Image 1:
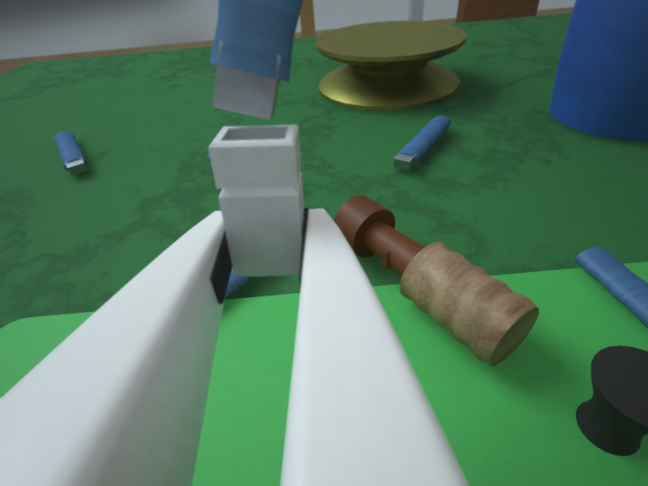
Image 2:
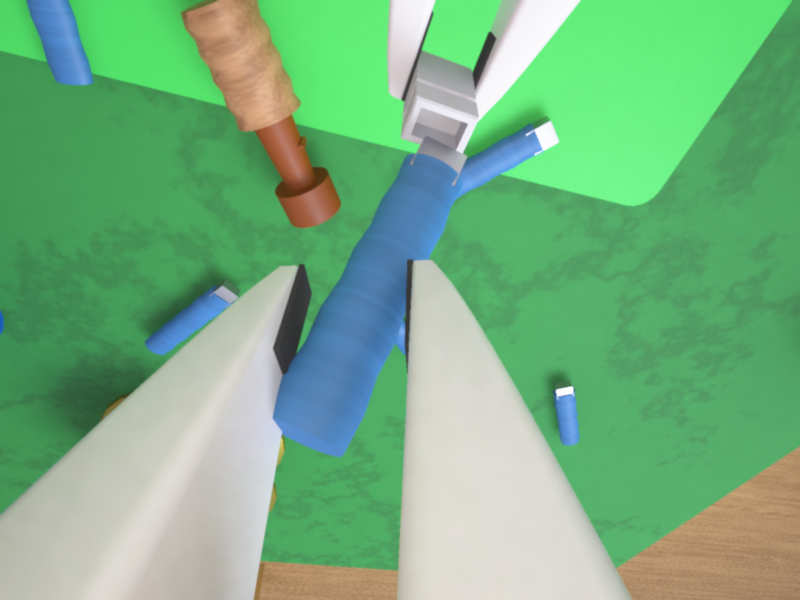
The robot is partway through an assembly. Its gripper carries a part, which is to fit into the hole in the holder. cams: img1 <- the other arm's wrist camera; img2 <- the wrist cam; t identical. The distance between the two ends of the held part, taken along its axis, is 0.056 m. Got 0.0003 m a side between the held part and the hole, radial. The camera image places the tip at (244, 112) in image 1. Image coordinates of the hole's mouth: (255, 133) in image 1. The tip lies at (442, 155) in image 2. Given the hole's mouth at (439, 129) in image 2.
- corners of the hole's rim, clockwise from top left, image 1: (228, 128), (288, 126), (284, 138), (220, 140)
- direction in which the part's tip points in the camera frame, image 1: [-0.22, 0.91, 0.35]
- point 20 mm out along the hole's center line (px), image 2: (441, 193)
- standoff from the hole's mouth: 2 mm
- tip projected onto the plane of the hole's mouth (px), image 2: (442, 149)
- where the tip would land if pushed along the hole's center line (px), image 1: (246, 126)
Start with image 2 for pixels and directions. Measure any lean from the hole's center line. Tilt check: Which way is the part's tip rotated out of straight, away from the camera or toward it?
The tip is rotated 6° toward the camera.
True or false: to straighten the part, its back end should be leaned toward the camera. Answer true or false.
true
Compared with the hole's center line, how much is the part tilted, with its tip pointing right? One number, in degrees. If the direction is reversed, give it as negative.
18
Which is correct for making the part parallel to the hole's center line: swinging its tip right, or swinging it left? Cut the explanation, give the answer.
left
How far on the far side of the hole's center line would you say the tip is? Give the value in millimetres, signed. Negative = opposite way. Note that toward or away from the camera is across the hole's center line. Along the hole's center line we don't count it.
4
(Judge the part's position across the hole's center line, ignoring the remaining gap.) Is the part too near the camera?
No
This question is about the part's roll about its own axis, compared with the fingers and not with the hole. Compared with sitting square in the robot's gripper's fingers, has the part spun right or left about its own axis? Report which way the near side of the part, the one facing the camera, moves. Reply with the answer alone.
right
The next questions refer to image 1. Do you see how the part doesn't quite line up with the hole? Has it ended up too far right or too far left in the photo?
It's ended up too far left.
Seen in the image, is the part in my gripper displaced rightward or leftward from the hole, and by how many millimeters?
Leftward, 1 mm
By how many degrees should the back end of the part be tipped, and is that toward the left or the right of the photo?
17°, toward the left.
